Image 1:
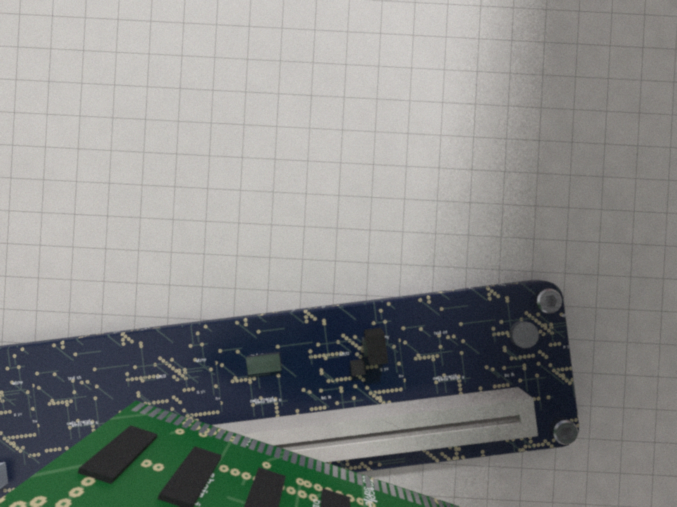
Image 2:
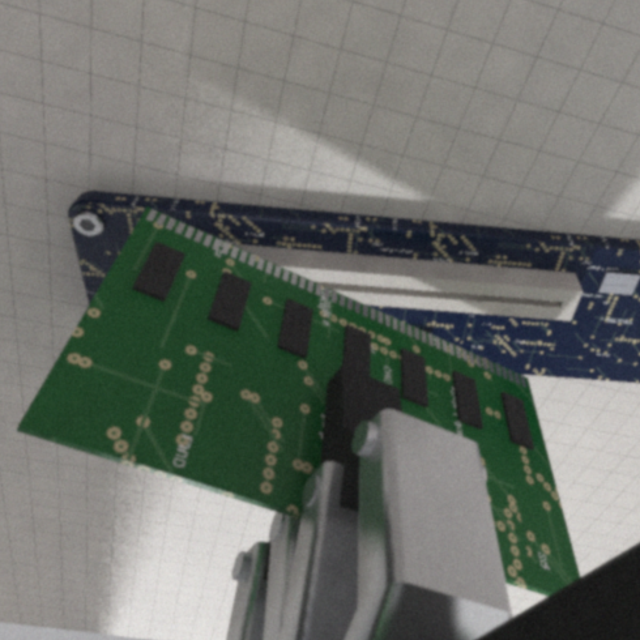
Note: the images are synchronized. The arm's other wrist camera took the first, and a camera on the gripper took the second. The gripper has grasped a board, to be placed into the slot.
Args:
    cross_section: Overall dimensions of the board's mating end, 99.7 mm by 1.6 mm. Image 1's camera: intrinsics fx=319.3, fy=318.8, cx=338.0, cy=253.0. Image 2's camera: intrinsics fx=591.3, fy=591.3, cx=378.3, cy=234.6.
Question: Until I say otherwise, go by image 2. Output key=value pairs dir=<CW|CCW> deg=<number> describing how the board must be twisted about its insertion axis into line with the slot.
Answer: dir=CCW deg=25

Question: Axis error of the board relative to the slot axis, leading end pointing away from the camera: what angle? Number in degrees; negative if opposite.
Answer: 0

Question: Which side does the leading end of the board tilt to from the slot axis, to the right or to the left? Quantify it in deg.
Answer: 0°

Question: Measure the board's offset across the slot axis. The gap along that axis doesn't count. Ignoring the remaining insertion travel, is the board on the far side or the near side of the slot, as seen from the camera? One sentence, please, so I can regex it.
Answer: It is on the near side.

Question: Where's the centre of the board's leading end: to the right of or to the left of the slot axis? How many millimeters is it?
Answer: left, 0.5 mm
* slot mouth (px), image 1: [331, 442]
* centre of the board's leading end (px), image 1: [333, 468]
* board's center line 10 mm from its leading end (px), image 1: [332, 500]
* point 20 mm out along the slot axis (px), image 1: [328, 501]
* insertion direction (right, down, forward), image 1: [0.00, 0.00, 1.00]
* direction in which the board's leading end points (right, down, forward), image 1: [0.00, 0.00, 1.00]
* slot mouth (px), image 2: [359, 288]
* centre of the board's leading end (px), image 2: [356, 303]
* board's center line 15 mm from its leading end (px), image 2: [354, 351]
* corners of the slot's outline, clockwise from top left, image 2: [158, 269], [552, 301], [550, 307], [159, 275]
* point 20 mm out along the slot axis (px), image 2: [357, 349]
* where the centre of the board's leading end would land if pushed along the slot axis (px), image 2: [357, 282]
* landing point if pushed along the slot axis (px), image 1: [334, 449]

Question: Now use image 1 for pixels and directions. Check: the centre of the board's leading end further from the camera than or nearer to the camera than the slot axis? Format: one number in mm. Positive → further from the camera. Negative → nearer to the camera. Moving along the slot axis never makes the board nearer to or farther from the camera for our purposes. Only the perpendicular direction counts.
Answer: 1.7
